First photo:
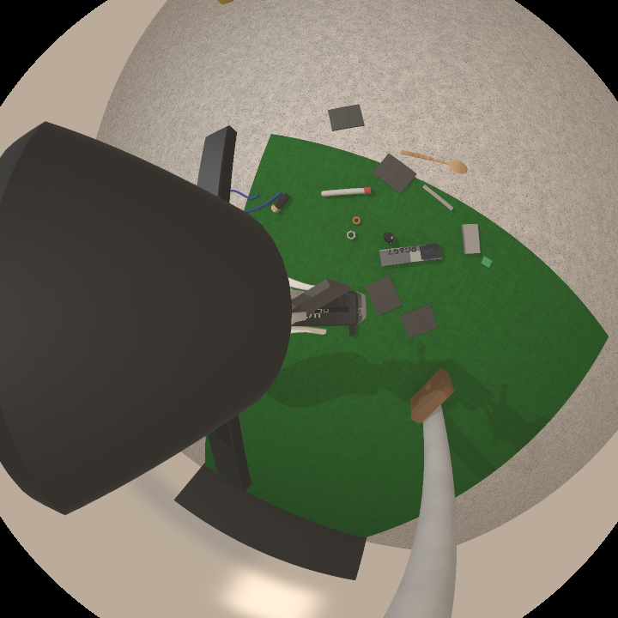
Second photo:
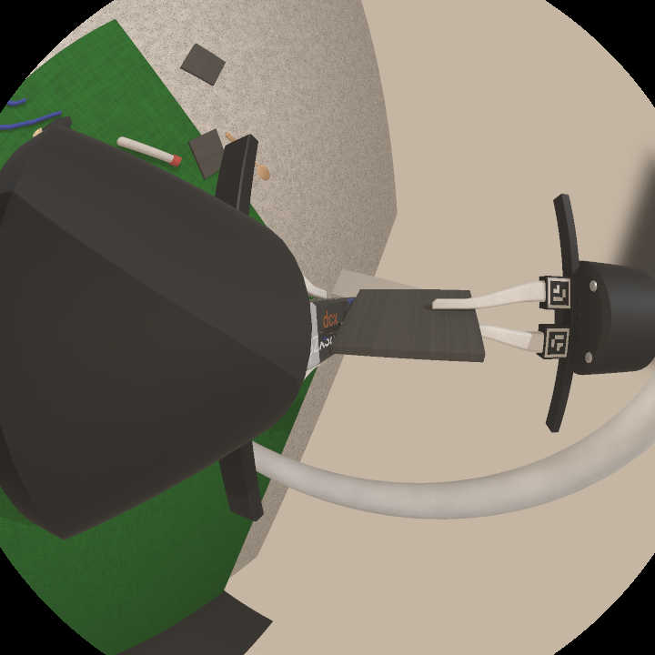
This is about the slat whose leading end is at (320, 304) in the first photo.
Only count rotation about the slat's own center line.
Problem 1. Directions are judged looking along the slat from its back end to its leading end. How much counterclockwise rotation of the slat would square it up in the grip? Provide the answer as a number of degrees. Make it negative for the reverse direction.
-27
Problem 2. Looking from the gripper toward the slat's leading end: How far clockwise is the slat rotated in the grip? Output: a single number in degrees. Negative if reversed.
-27
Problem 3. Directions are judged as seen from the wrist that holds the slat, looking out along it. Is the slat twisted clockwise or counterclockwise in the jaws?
counterclockwise
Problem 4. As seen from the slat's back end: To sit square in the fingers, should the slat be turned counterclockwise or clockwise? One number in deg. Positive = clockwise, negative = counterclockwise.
27
